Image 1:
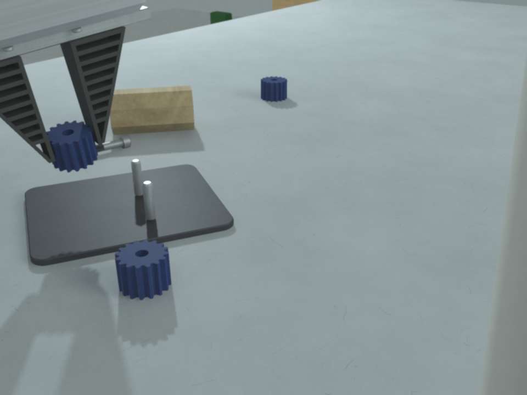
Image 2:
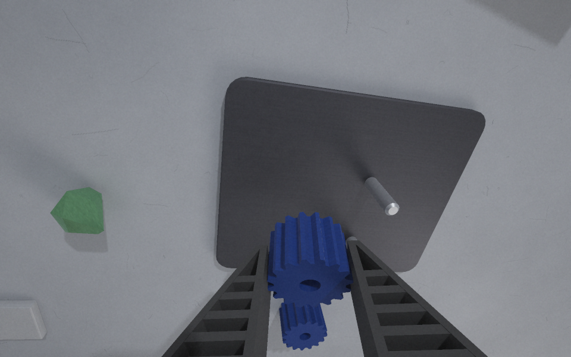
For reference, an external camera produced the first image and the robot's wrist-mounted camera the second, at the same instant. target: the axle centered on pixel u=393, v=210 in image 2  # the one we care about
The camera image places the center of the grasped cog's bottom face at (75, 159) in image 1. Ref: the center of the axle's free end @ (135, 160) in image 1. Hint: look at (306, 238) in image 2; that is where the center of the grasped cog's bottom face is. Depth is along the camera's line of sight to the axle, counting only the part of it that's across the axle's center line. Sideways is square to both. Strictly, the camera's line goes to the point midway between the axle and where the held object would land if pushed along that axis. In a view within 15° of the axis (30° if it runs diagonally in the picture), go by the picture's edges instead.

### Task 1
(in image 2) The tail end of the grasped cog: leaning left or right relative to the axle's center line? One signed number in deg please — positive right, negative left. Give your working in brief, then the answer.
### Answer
Leading end at (306, 238)
10 mm back along its center line: (308, 263)
If it were straight, that would be at (312, 259)
The difference has a component of 6.0 px left
At about 3.17 px/mm, that's 6.0 / 3.17 = 1.9 mm
Its tail end leans asin(1.9 / 10) = 11° that way, so its leading end points right
=> -11
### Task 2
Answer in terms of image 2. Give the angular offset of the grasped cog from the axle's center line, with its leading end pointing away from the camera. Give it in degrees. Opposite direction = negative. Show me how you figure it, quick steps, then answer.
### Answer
Leading end at (306, 238)
10 mm back along its center line: (308, 263)
If it were straight, that would be at (312, 259)
The difference has a component of 2.0 px away from the camera
At about 2.41 px/mm, that's 2.0 / 2.41 = 0.8 mm
Its tail end leans asin(0.8 / 10) = 5° that way, so its leading end points towards the camera
=> -5
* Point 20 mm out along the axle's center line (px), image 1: (132, 128)
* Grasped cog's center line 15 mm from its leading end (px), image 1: (69, 136)
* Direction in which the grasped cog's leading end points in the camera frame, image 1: [0.03, 0.78, 0.62]
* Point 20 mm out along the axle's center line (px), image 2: (422, 247)
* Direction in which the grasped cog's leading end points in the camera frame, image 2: [0.01, -0.61, 0.79]
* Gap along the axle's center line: 9.1 mm
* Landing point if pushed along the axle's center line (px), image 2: (302, 221)
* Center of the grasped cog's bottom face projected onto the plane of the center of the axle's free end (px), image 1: (77, 174)
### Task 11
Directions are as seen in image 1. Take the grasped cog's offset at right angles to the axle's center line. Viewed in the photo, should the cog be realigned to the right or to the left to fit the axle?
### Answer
Right
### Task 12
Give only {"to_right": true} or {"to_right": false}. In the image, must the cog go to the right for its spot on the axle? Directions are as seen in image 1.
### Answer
{"to_right": true}
